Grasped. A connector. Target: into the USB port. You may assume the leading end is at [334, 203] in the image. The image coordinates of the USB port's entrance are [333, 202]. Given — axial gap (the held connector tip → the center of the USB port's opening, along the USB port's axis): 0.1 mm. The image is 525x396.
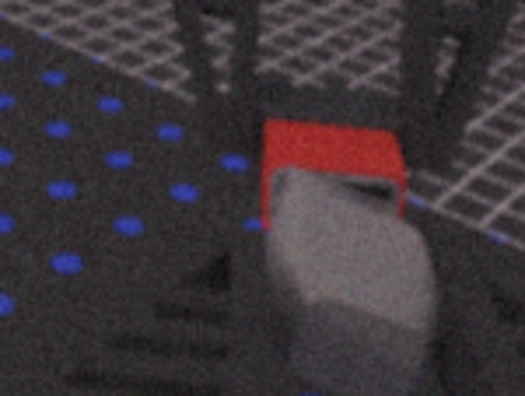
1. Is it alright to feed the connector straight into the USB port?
No. Twist the connector 15.2° counterclockwise, as seen from its back end. Then push it straight in.
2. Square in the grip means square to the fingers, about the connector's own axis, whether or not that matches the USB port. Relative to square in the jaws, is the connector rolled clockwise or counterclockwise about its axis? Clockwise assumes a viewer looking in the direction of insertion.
clockwise
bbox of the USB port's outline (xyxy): [274, 174, 393, 230]
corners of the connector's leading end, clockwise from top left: [288, 163], [394, 203], [380, 242], [274, 202]
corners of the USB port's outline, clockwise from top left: [278, 174], [393, 186], [389, 230], [274, 218]
